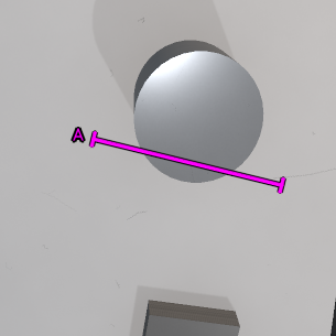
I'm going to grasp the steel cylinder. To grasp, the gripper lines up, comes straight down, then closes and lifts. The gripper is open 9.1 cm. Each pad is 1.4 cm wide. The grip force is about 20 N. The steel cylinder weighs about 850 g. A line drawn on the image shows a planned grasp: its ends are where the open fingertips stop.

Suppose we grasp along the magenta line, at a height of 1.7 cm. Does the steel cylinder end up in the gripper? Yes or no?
No
